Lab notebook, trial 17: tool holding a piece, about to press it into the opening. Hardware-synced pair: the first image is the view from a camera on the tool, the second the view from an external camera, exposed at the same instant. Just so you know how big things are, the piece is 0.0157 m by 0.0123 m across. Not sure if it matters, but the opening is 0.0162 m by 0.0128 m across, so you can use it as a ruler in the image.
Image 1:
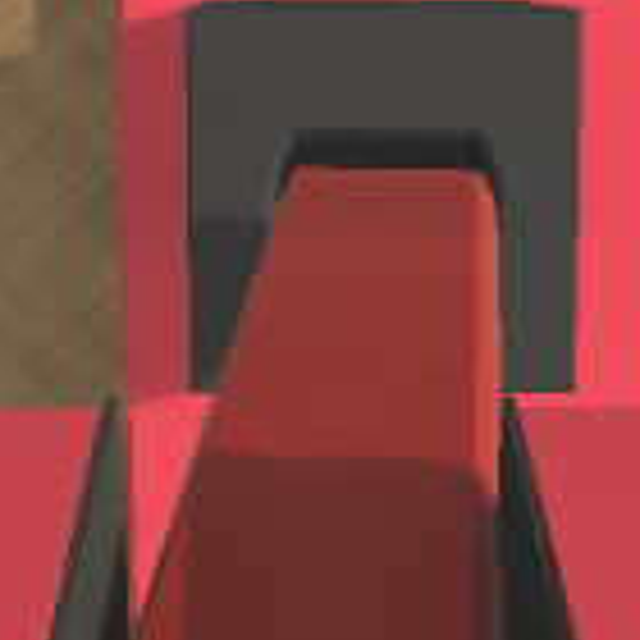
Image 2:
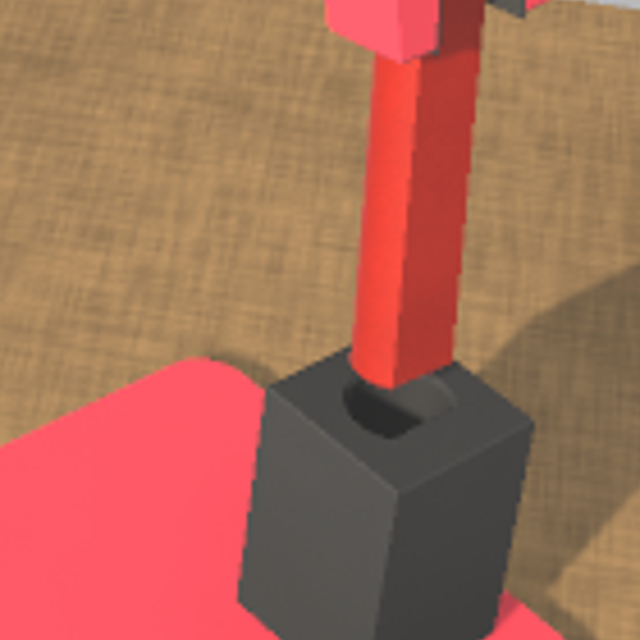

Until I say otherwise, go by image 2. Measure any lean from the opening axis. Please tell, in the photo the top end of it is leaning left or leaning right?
left

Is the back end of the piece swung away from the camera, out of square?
Yes

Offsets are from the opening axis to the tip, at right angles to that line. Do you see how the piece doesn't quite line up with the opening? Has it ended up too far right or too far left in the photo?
It's ended up too far left.

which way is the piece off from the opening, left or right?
left
